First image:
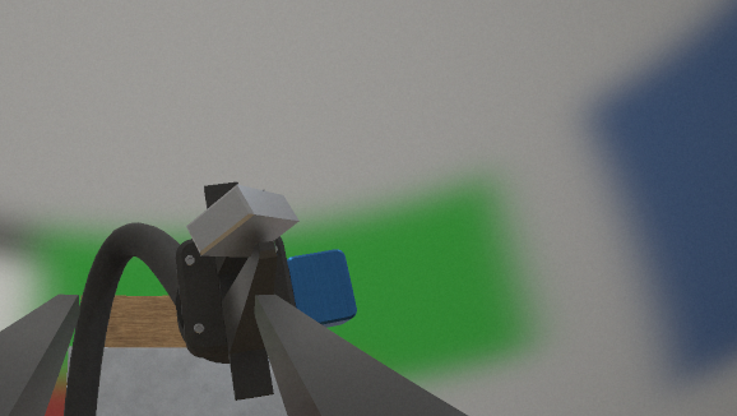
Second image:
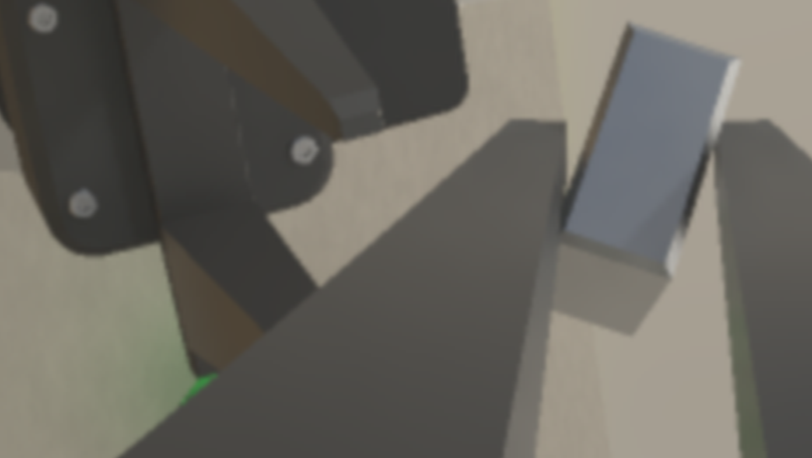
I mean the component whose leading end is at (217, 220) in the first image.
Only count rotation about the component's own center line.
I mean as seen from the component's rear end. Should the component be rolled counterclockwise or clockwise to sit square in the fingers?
counterclockwise
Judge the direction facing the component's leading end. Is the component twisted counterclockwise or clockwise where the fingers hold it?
counterclockwise
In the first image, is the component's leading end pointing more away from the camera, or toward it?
toward
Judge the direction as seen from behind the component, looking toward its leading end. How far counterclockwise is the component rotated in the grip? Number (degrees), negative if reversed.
-17
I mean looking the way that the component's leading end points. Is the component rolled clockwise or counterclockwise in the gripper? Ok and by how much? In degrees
17° clockwise
